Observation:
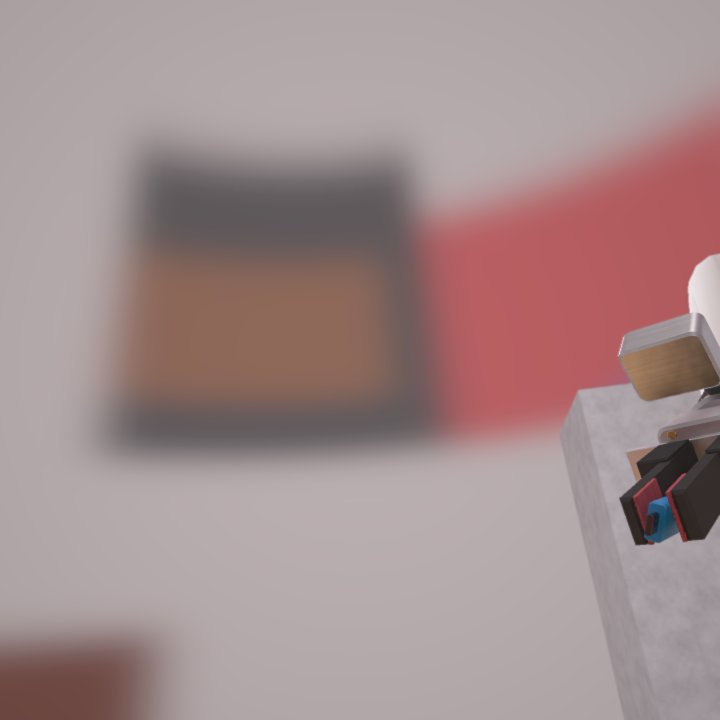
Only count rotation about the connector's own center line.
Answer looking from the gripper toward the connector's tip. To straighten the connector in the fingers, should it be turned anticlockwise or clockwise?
Clockwise
